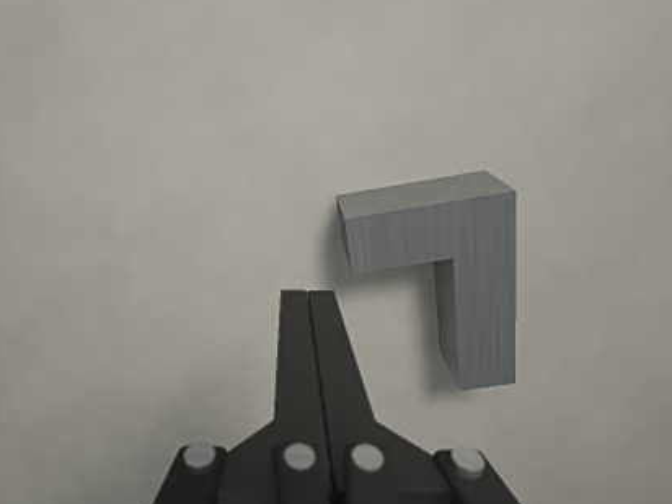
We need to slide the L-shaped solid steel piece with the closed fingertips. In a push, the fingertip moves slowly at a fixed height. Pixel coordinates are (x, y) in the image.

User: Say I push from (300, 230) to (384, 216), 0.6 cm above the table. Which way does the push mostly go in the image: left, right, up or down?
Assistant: right

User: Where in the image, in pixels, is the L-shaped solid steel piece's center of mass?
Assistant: (448, 265)

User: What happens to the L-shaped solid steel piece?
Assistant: It slides, and turns clockwise by about 15° (seen from above).
